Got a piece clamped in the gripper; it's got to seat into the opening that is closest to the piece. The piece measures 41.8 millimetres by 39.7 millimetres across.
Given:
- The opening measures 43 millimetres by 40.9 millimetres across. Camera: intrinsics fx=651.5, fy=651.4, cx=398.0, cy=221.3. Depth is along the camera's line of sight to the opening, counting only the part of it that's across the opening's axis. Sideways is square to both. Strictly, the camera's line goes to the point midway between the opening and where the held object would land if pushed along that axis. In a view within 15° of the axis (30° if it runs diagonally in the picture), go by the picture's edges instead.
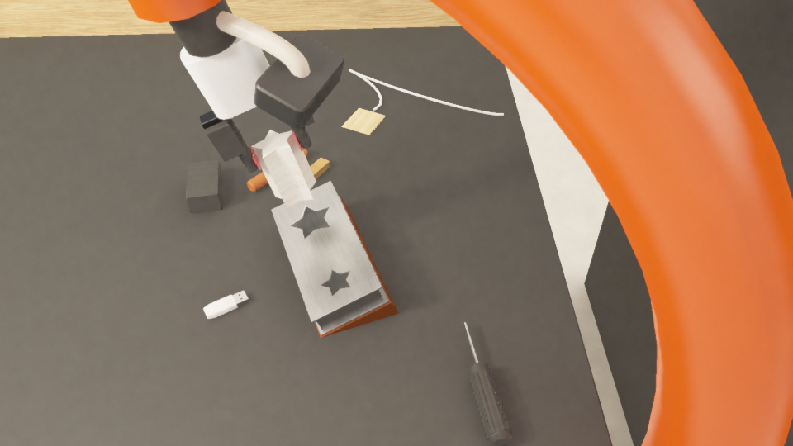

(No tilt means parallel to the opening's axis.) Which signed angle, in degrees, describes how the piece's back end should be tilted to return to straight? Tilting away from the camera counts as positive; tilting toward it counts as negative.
-4°
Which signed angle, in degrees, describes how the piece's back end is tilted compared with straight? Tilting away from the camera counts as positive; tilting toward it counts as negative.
+4°
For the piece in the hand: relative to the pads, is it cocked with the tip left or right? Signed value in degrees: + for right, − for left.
-4
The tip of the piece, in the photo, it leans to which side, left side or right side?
left
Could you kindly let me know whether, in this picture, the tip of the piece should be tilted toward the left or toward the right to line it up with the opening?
The tip should be tilted toward the right.
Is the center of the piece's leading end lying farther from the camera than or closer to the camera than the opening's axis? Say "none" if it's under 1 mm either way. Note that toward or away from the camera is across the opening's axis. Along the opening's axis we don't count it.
Farther
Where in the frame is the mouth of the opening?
(311, 220)
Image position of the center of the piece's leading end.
(297, 193)
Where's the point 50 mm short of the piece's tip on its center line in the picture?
(278, 153)
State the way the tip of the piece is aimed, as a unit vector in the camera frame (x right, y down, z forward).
[0.23, 0.70, 0.68]
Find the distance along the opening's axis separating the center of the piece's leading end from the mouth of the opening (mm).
33.9 mm
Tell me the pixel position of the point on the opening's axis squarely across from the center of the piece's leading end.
(298, 198)
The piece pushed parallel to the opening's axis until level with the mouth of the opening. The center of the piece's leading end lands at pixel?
(309, 215)
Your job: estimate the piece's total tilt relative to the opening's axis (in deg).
6 deg
